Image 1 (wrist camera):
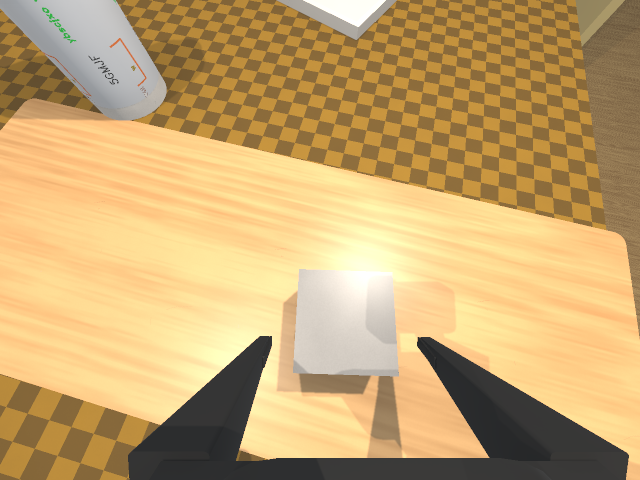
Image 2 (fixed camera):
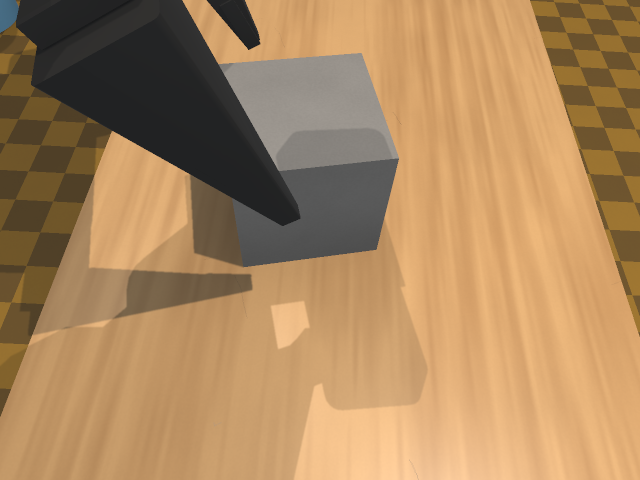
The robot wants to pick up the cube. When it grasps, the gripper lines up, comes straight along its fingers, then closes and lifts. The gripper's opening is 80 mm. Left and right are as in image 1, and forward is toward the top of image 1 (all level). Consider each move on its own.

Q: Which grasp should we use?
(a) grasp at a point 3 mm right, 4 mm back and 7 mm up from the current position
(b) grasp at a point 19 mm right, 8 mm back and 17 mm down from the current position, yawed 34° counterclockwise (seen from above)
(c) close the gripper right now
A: (c)
